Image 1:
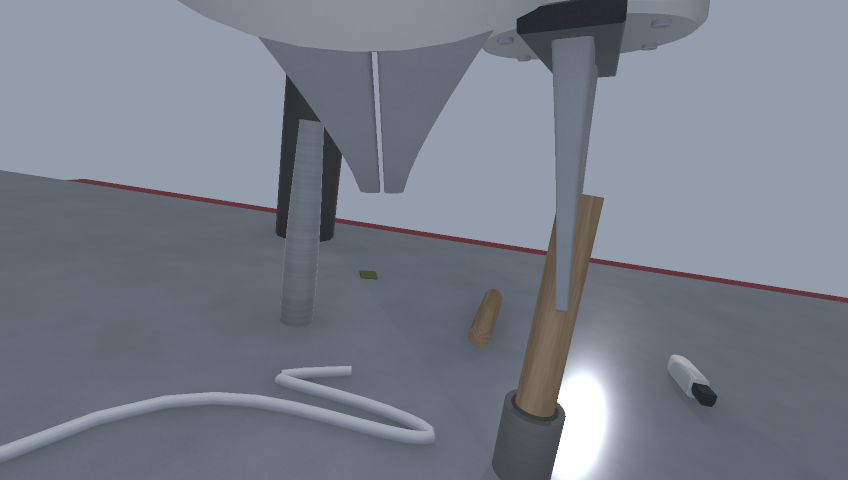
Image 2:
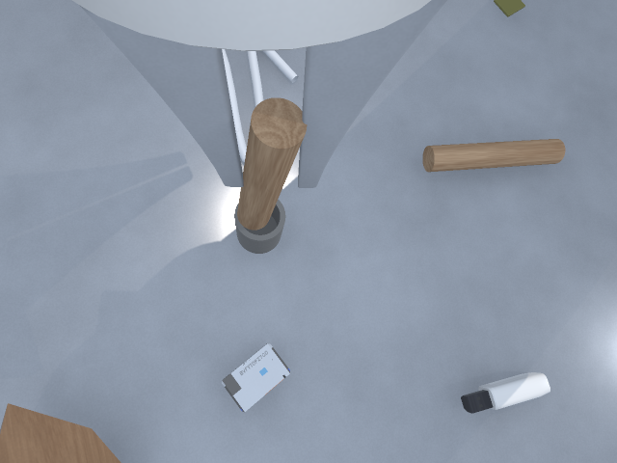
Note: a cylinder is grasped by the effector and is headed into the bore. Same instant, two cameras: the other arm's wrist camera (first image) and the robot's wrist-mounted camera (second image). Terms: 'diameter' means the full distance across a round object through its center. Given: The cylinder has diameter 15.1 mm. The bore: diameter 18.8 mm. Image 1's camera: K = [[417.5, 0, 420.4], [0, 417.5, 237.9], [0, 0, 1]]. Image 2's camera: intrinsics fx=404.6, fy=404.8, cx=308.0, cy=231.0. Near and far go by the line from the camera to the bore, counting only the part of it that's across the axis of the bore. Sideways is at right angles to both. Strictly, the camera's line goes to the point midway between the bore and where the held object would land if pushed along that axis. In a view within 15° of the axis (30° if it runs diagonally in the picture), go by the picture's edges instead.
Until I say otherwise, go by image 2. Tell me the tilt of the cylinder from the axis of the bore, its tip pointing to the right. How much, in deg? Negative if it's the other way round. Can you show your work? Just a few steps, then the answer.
Tip at [253, 214]
50 mm back along its center line: [265, 171]
If it were straight, that would be at [254, 171]
The difference has a component of 11.4 px to the right
At about 2.92 px/mm, that's 11.4 / 2.92 = 3.9 mm
Its upper end leans asin(3.9 / 50) = 4° that way, so its tip points to the left
Answer: -4
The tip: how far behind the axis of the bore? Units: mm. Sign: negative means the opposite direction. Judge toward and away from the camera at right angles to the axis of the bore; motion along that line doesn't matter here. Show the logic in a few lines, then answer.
Image 2: tip at [253, 214], bore at [260, 215]
Image 1: tip at [534, 405], bore at [534, 406]
Let g be the gap along the axis, d the offset away from image 2's camera, and s the offset to the right in image 2
s ≈ -3.0 mm
In image 2 it looks 0.5 mm out along the axis: 0.29 g + 0.96 d + 0.03 s = 0.5
In image 1 it looks 0.3 mm out along the axis: 0.86 g + 0.01 d + 0.51 s = 0.3
Solving: g = 2.1 mm, d = 0.0 mm
Answer: 0.0
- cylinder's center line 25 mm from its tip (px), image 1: [548, 345]
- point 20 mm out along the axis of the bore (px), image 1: [544, 360]
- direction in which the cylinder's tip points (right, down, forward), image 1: [-0.17, 0.98, 0.14]
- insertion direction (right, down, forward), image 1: [-0.14, 0.97, 0.22]
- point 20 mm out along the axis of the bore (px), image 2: [261, 201]
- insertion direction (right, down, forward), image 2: [-0.13, 0.26, 0.96]
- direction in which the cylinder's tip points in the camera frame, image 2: [-0.21, 0.25, 0.94]
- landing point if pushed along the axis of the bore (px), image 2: [253, 215]
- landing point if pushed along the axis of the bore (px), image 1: [533, 410]
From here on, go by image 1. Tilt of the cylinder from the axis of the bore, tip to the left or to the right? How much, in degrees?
0°
